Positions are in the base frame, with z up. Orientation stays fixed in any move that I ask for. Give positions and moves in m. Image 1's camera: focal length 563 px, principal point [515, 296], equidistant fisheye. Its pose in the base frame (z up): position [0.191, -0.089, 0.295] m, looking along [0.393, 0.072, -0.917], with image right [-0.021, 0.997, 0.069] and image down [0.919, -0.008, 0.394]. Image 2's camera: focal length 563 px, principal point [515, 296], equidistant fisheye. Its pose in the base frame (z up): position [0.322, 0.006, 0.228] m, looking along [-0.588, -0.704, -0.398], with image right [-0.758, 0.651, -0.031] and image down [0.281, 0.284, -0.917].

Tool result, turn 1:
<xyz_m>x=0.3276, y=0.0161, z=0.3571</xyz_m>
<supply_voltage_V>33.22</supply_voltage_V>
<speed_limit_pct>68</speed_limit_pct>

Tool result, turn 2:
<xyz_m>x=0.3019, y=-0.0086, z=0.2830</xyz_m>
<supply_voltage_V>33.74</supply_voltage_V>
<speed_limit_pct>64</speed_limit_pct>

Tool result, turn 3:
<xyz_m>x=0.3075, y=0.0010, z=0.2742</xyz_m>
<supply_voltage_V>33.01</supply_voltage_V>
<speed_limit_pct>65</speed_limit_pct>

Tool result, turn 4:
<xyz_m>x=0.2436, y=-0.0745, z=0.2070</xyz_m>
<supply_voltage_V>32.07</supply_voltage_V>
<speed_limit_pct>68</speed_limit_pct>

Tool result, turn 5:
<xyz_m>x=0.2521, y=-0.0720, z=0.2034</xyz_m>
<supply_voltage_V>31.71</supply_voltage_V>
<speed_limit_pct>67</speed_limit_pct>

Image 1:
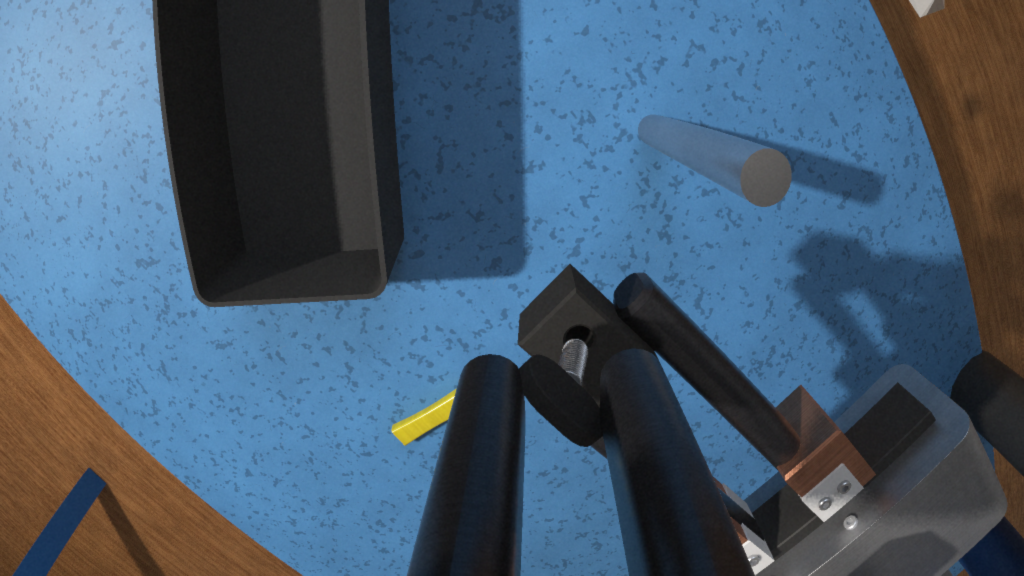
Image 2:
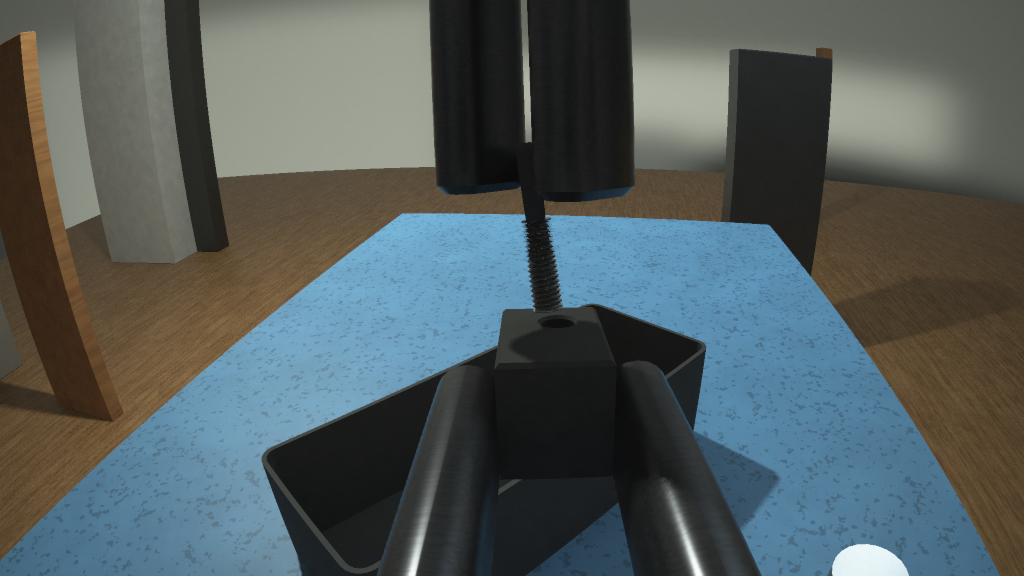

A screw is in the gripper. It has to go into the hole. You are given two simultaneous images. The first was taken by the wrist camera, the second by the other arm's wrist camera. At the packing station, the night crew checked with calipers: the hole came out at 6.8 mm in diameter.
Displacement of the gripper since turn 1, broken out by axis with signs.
x=-0.0755, y=-0.0881, z=-0.1537

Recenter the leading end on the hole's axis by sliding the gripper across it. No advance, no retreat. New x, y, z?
x=0.2505, y=-0.0710, z=0.2034
